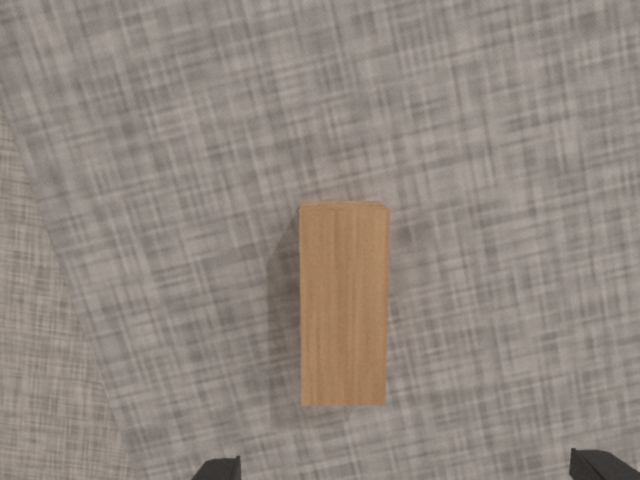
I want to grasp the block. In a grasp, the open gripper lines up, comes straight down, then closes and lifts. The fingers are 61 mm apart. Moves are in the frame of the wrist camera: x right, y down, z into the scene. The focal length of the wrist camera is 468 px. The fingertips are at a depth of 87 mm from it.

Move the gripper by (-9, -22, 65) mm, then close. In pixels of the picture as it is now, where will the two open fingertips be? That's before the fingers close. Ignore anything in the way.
(246, 303) and (434, 299)

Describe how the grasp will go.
It's held firmly, and lifts cleanly.
